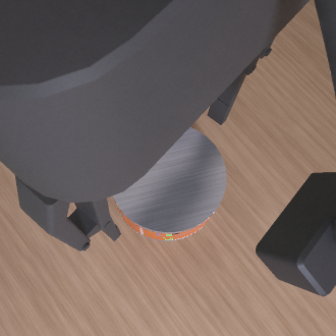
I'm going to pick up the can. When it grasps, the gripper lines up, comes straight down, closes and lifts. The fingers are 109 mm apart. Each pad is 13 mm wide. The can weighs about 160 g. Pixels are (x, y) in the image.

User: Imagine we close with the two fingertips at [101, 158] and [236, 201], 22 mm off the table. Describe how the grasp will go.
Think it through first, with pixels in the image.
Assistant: Way in: clear.
The fingers overlap it by 13 mm from their tips.
Width at the pads: 84 mm
Once gripped, the pads press on it head-on.
Weight: about 160 g
Center of mass: [166, 183], 2 mm horizontally from the middle of where it's gripped
The pads can hold that.
Answer: It's held firmly, and lifts cleanly.
